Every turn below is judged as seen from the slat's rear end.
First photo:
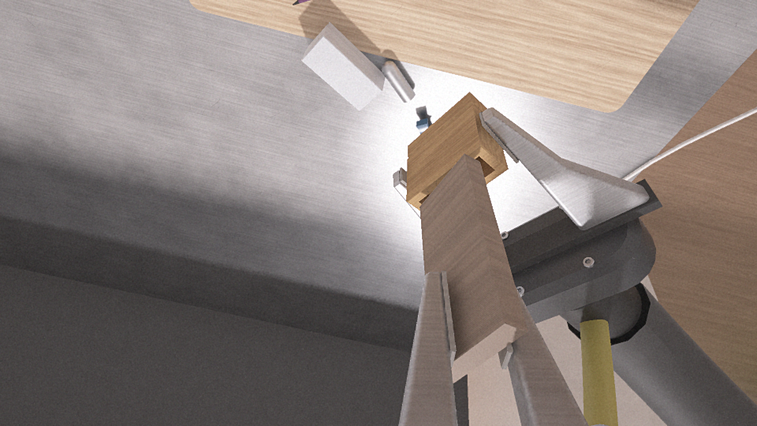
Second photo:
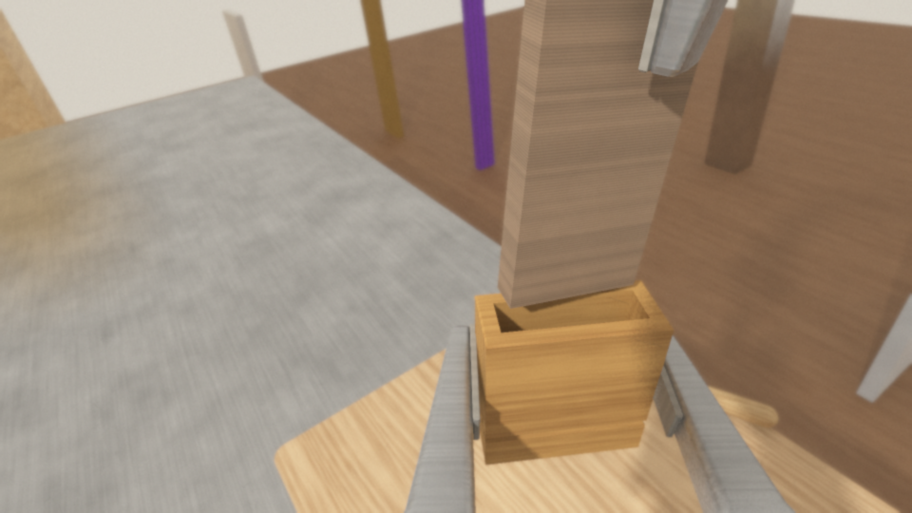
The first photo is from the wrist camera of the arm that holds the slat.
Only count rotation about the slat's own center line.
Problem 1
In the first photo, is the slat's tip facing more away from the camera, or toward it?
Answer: Away
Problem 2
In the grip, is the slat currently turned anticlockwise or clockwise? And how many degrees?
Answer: Clockwise, 30.0°
